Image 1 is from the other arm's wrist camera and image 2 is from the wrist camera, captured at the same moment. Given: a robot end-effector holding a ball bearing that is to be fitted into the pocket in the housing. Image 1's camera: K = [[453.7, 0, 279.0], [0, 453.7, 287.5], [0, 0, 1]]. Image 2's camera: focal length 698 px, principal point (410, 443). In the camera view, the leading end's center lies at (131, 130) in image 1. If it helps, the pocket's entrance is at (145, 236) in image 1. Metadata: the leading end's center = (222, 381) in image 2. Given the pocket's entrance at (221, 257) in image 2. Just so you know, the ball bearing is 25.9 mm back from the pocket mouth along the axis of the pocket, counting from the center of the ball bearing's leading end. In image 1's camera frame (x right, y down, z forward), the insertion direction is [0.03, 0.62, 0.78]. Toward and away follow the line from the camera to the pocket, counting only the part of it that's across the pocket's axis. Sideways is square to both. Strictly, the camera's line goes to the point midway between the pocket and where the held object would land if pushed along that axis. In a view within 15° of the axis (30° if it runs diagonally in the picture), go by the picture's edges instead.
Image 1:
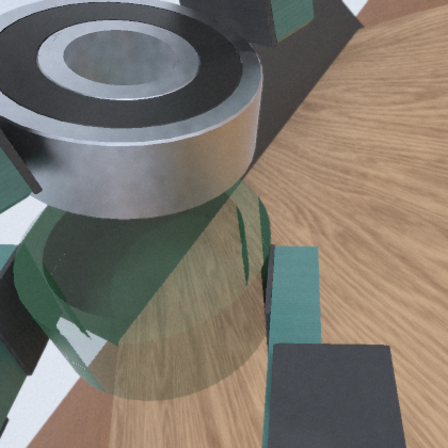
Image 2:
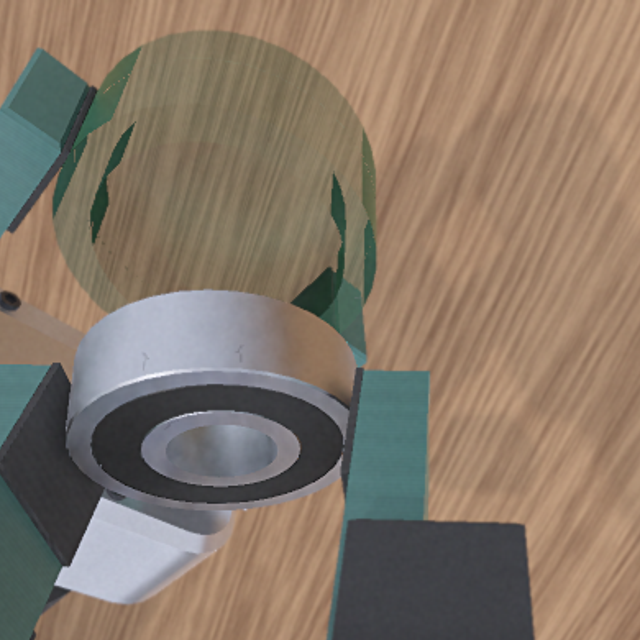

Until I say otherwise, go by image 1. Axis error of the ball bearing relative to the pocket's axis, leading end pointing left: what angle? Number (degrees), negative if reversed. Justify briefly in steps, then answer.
Leading end at (131, 130)
10 mm back along its center line: (124, 73)
If it were straight, that would be at (113, 72)
The difference has a component of 9.5 px right
At about 6.67 px/mm, that's 9.5 / 6.67 = 1.4 mm
Its back end leans asin(1.4 / 10) = 8° that way, so its leading end points left
Final answer: 8

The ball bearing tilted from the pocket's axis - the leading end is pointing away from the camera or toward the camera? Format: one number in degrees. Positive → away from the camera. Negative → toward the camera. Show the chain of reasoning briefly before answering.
If it were straight, the ball bearing would be seen about 60° from end-on
It's seen about 55° from end-on
Its back end leans 60 - 55 = 5° toward the camera, so its leading end points away from the camera
Final answer: 5

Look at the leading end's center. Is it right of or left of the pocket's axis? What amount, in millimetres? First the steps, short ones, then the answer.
Leading end at (131, 130), pocket at (145, 236)
Gap along the axis ≈ 25.9 mm
Pushed straight in, it lands at (165, 238)
Its miss has a component of 18.5 px right
Scale that way ≈ 4.75 px/mm
Offset = 18.5 / 4.75 = 3.9 mm
Final answer: right, 3.9 mm

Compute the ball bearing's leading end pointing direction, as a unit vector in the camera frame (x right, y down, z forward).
[-0.14, 0.60, 0.79]

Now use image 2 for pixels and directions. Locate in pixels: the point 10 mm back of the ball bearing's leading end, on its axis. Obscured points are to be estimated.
(222, 436)

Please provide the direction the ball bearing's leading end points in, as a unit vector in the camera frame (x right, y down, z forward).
[-0.13, -0.87, 0.48]

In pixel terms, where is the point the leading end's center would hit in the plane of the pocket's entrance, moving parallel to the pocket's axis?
(240, 273)

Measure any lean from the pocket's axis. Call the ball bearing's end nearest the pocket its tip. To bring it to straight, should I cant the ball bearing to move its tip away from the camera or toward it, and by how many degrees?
Tip away from the camera, 6°
